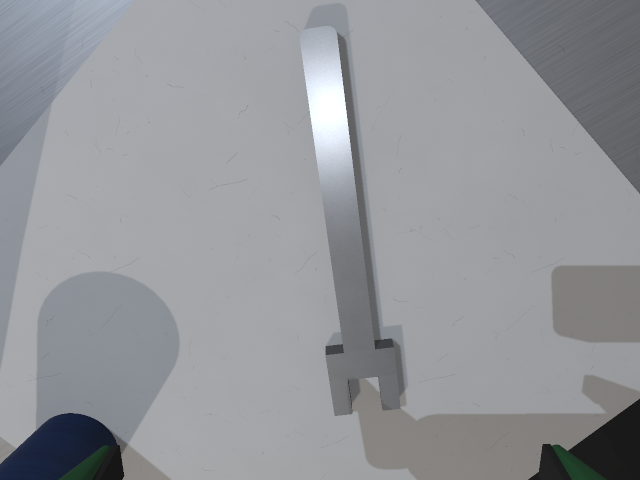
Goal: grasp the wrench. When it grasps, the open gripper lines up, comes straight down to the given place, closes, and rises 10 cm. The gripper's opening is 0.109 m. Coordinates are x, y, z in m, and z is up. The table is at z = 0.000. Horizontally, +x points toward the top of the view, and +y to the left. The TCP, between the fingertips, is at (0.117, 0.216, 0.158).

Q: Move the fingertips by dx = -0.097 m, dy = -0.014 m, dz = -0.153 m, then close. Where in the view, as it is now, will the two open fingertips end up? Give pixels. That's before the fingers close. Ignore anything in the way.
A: (258, 415) and (443, 414)

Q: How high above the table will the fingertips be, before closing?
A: 0.005 m

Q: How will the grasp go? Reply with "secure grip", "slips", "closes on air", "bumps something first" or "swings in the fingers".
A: slips
